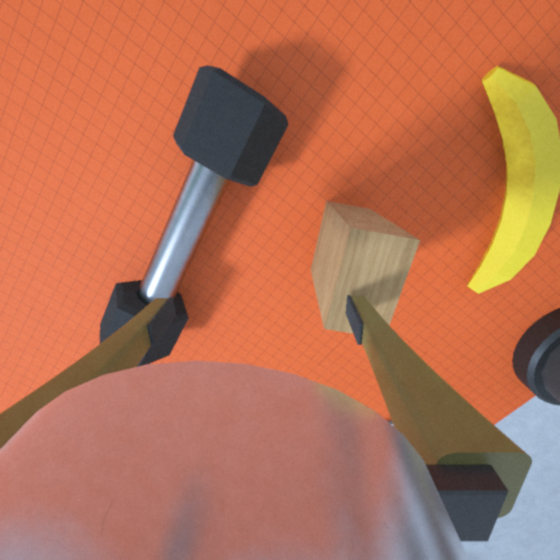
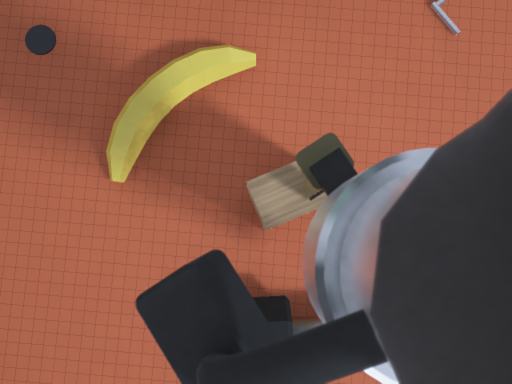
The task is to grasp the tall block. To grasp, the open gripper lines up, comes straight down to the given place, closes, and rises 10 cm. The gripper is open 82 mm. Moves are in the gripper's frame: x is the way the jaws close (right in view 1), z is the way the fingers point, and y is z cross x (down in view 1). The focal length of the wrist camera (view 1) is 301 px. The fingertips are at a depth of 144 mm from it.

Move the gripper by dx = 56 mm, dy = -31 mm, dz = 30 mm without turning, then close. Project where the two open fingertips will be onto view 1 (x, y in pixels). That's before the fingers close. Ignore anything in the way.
[289, 226] and [445, 224]

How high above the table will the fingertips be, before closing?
56 mm

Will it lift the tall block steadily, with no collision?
Yes.
